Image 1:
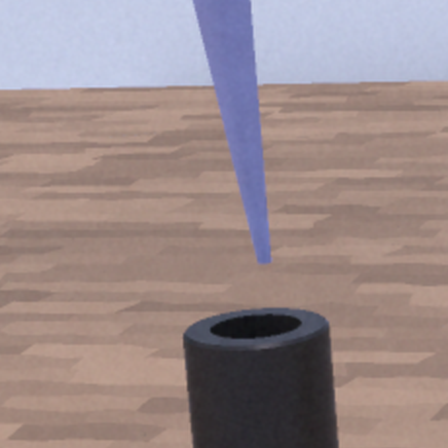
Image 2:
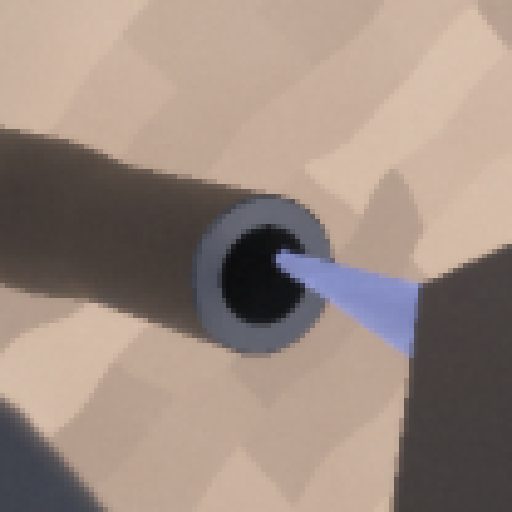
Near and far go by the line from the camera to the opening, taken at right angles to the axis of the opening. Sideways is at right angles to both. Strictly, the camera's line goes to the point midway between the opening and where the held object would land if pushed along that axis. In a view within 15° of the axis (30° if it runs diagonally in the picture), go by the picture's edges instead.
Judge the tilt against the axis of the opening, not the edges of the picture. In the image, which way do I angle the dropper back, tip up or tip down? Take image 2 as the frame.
Tip down
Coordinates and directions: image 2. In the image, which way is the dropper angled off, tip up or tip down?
Tip up
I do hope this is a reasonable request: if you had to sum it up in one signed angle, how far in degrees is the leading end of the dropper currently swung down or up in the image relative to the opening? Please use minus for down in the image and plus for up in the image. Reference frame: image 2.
+5°
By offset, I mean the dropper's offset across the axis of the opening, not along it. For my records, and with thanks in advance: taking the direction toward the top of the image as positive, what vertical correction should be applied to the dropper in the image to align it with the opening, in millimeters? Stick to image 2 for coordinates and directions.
-2.0 mm
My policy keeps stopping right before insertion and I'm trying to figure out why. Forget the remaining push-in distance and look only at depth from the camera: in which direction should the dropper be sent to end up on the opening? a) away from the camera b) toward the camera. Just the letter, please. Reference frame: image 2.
a
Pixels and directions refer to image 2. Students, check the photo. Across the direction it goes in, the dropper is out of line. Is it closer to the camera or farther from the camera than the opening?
Closer
